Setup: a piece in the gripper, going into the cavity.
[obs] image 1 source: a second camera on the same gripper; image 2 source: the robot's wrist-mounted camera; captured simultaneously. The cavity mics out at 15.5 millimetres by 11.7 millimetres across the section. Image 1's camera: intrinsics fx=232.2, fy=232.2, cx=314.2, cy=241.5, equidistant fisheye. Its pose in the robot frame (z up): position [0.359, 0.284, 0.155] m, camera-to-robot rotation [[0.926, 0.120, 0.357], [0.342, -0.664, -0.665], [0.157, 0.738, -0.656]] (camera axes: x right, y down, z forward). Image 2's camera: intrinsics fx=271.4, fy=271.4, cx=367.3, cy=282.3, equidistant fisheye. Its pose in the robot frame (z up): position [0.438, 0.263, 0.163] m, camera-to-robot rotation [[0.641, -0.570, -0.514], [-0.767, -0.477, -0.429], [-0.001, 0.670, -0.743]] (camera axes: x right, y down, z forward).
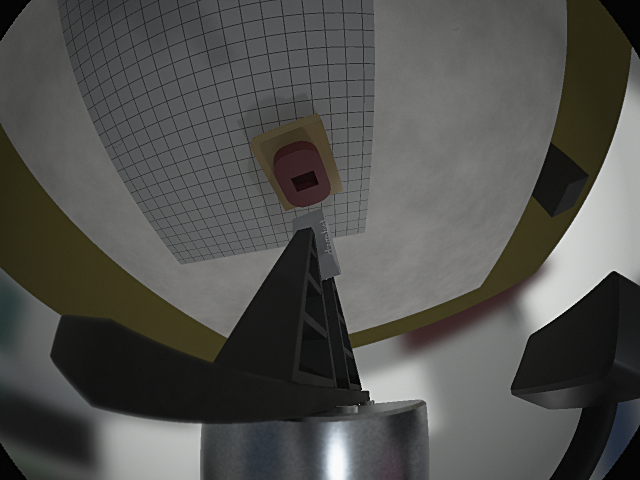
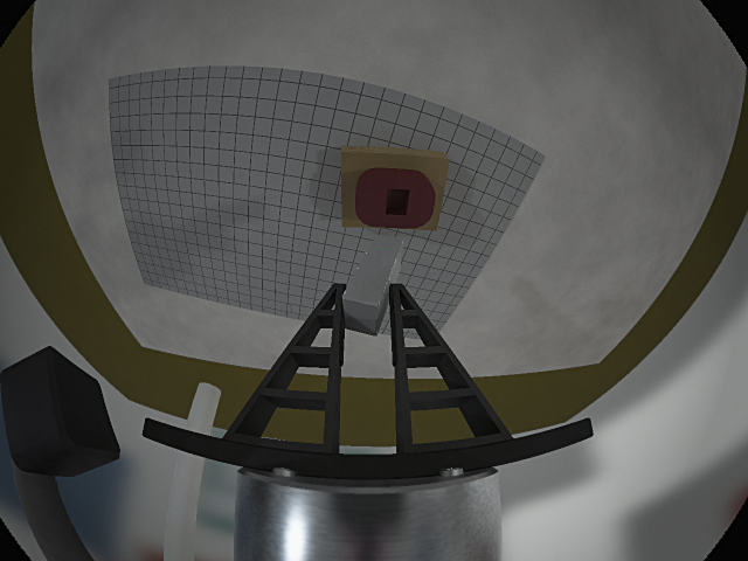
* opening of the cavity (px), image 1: [305, 181]
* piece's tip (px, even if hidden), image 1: [311, 222]
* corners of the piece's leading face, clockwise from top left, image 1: [294, 219], [320, 208], [328, 225], [302, 235]
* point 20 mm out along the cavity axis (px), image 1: [309, 200]
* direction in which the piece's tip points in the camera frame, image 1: [-0.07, -0.53, 0.85]
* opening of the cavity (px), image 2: [397, 202]
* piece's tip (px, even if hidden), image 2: [388, 252]
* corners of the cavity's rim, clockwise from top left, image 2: [387, 188], [409, 189], [406, 215], [385, 214]
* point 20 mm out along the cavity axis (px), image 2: [401, 220]
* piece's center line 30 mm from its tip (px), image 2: [366, 304]
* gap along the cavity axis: 46 mm
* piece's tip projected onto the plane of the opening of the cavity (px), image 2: [383, 202]
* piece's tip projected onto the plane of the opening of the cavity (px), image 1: [300, 172]

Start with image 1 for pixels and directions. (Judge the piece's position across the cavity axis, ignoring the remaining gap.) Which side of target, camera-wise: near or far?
Near.

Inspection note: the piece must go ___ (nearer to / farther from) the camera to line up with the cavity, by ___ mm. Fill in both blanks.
Farther from, 7 mm

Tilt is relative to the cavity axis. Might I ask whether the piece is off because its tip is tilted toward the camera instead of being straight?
No

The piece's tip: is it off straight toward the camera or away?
Away, by 17°.

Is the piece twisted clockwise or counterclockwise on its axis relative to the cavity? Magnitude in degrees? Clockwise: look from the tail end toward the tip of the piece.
counterclockwise, 2 deg
